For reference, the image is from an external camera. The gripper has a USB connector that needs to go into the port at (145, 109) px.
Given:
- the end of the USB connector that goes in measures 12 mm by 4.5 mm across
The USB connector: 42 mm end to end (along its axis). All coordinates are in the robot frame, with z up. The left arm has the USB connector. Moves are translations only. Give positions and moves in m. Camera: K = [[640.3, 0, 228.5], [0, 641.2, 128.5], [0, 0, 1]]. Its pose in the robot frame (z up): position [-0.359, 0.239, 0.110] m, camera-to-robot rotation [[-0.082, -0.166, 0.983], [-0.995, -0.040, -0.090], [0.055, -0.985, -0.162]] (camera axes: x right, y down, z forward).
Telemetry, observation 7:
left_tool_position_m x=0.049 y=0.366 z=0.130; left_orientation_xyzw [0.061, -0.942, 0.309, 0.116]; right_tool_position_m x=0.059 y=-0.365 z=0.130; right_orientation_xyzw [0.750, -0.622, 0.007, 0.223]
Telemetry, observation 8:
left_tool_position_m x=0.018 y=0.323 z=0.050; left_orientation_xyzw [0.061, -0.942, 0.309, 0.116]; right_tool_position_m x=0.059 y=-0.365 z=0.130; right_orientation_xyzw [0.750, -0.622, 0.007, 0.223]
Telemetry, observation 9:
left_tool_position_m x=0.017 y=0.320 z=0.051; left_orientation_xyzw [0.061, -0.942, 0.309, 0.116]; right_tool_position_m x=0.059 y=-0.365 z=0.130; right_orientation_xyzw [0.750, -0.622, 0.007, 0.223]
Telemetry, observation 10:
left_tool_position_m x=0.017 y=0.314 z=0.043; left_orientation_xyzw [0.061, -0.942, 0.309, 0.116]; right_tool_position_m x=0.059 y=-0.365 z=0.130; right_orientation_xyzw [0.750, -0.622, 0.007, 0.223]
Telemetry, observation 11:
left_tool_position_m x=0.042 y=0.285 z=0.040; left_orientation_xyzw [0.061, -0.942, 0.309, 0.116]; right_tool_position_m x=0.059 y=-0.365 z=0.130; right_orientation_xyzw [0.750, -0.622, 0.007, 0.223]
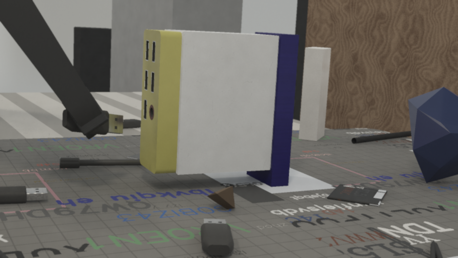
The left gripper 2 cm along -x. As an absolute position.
x=0.022 y=0.285 z=0.040
